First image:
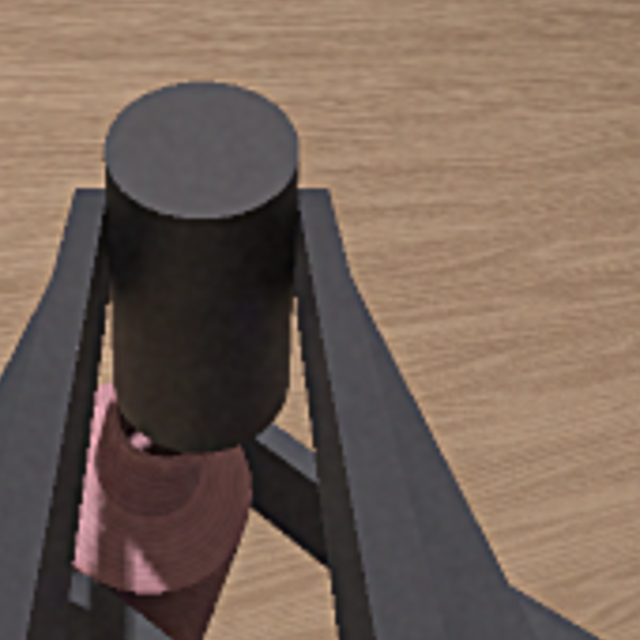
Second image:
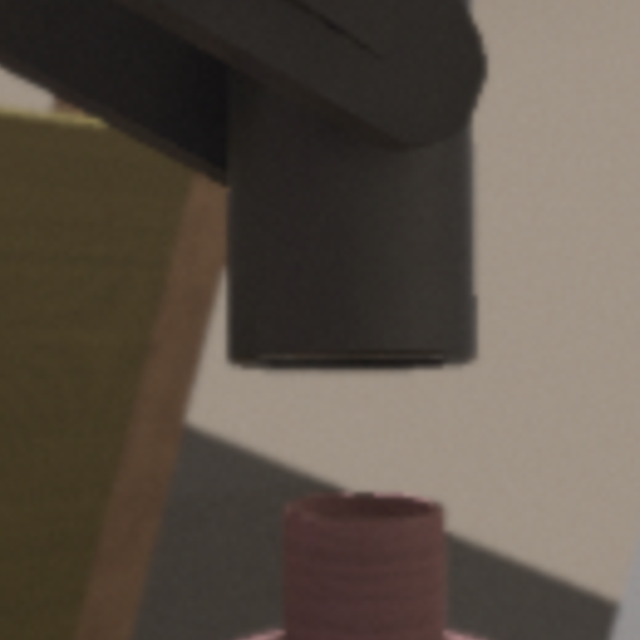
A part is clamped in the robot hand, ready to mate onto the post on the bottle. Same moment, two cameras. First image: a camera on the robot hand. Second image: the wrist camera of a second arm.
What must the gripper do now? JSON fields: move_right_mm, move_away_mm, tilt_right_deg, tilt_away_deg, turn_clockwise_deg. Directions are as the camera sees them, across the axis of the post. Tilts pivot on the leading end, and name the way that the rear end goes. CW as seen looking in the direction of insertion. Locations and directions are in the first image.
{"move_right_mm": -2.7, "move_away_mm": 2.0, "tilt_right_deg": 12, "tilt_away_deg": -2, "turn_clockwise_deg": 0}
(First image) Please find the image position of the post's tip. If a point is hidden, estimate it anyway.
(162, 414)
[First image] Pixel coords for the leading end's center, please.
(201, 377)
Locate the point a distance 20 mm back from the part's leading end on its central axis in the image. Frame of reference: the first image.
(201, 233)
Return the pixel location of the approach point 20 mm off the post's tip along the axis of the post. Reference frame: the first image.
(197, 296)
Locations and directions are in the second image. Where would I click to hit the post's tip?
(365, 506)
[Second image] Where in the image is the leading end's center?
(352, 363)
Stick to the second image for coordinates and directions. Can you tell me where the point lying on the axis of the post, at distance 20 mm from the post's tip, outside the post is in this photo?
(370, 231)
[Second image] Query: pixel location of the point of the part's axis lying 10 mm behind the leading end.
(351, 224)
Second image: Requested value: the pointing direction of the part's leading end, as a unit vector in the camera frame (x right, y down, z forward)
[0.02, 0.98, -0.18]
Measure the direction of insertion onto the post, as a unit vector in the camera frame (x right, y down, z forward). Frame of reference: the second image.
[-0.02, 1.00, 0.02]
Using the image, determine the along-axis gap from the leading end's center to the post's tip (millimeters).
10.8 mm
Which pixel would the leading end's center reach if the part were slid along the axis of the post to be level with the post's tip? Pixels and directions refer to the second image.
(349, 515)
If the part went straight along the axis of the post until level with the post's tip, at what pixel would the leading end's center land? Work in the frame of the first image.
(182, 439)
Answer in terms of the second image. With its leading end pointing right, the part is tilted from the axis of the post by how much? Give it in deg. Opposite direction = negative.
+1
